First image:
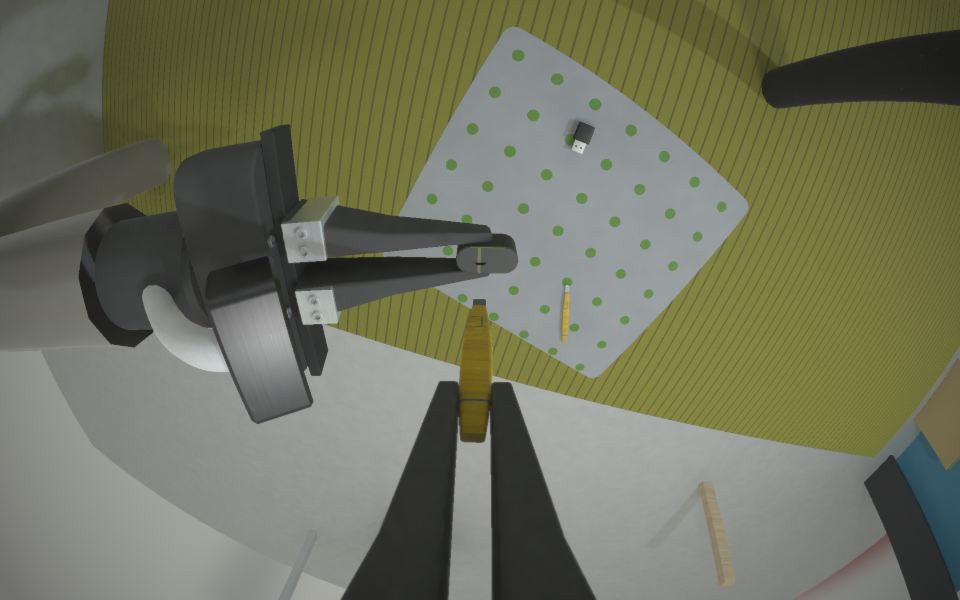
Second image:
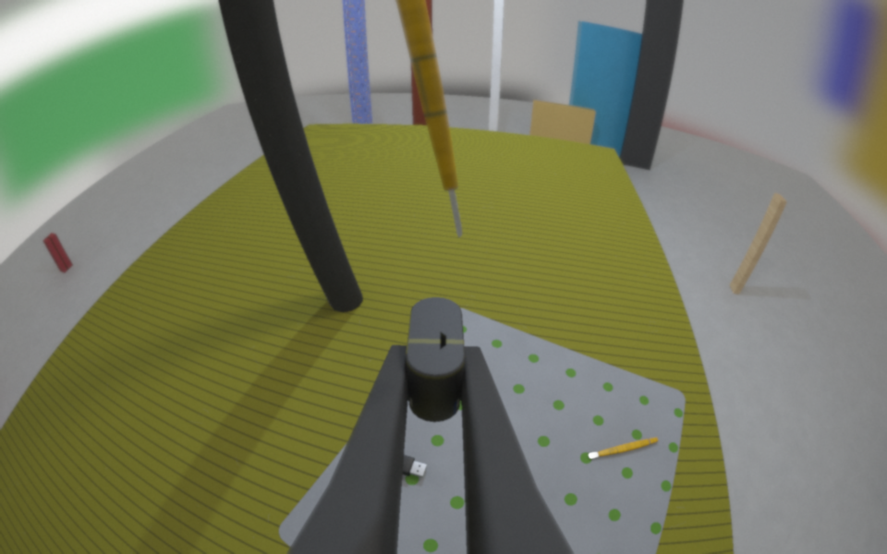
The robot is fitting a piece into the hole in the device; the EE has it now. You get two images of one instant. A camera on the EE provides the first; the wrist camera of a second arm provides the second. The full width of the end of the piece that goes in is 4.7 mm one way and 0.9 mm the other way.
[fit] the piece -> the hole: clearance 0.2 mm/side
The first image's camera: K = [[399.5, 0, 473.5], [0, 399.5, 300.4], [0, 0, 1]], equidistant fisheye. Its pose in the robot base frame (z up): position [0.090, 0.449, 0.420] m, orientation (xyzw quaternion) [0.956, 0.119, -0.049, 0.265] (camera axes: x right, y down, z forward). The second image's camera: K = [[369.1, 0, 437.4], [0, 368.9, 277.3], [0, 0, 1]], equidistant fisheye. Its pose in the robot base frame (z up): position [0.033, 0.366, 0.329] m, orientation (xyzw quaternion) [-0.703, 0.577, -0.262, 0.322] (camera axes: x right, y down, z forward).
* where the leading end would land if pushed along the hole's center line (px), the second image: (454, 340)
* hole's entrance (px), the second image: (443, 340)
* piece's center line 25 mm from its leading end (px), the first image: (478, 325)
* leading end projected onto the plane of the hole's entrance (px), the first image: (479, 268)
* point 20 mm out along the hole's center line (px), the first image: (480, 287)
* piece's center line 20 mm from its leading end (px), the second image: (437, 122)

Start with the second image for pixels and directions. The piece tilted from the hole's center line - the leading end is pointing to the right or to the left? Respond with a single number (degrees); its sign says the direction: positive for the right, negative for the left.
12.3

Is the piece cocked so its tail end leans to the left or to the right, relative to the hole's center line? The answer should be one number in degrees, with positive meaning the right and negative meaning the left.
-12.3
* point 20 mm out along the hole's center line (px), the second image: (446, 259)

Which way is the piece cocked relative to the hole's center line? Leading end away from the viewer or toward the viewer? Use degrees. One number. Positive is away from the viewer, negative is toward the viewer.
1.7

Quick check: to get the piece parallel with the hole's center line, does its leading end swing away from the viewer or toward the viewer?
toward
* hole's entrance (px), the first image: (480, 264)

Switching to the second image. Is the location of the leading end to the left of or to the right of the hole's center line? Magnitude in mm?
2.3 mm right
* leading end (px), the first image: (479, 299)
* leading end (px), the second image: (460, 233)
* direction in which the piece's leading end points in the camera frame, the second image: [0.20, 0.82, 0.54]
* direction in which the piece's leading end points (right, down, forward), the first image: [0.03, -0.32, 0.95]

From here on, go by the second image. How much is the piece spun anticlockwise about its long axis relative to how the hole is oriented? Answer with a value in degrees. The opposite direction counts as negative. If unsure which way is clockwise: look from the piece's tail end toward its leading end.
0.1

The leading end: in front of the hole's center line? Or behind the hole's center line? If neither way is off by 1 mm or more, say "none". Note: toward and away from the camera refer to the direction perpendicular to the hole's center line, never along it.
none

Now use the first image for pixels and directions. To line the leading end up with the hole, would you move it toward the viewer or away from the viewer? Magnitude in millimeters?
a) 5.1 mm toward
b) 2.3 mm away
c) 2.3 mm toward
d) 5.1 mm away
c
